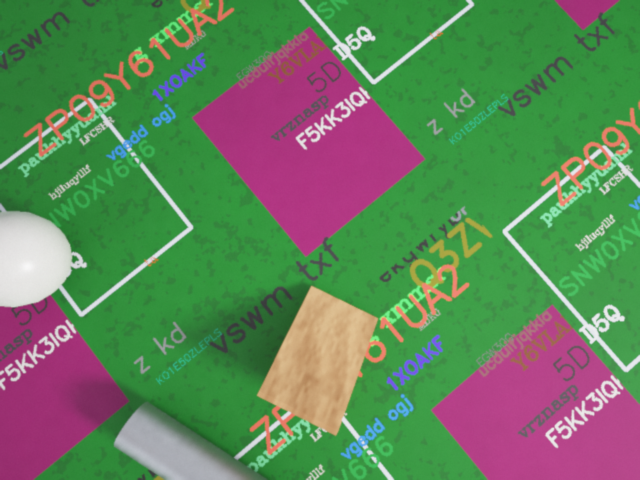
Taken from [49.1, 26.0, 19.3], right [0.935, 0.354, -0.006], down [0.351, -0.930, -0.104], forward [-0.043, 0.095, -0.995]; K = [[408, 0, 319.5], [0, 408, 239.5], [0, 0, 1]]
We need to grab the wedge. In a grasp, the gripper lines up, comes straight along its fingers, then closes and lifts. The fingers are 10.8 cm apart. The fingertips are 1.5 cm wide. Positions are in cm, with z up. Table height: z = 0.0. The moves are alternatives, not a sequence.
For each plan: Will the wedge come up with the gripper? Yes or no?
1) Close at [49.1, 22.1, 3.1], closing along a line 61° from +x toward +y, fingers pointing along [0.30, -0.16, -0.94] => No
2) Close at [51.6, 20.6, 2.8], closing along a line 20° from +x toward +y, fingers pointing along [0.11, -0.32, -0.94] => No
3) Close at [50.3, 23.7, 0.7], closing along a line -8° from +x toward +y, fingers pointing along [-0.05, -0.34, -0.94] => Yes
